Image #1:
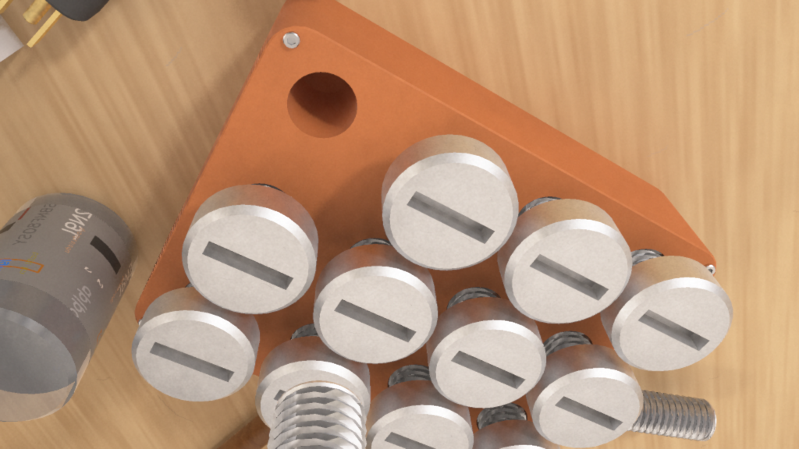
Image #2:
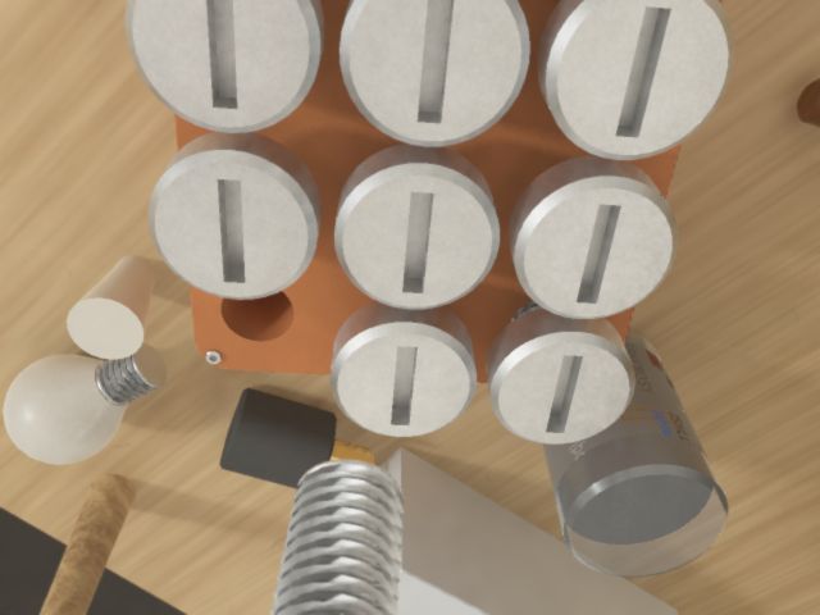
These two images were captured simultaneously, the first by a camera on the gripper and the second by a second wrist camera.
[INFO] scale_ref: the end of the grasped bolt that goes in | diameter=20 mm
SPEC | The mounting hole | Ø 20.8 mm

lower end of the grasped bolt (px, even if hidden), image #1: [319, 413]
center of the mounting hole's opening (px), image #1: [322, 105]
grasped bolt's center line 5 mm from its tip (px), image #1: [318, 430]
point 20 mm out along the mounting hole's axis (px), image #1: [318, 133]
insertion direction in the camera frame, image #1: [-0.04, -0.52, 0.85]
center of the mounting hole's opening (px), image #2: [257, 311]
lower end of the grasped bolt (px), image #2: [350, 494]
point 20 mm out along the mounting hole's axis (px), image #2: [246, 353]
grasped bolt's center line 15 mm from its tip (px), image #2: [341, 564]
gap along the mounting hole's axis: 86.6 mm
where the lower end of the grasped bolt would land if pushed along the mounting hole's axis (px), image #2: [365, 257]
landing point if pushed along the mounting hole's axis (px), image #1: [334, 210]
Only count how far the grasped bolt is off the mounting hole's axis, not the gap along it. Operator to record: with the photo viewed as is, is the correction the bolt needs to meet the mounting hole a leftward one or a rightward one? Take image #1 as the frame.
Leftward
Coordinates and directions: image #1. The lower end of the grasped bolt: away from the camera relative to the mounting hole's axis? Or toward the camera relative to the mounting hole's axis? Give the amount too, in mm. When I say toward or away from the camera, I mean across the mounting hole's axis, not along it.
away, 35.3 mm
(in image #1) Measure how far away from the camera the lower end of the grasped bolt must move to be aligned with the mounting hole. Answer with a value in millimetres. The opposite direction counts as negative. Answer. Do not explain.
-35.3
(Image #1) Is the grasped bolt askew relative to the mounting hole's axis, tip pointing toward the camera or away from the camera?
away
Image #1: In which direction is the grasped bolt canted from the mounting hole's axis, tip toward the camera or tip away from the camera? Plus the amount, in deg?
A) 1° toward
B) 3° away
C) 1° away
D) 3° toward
B
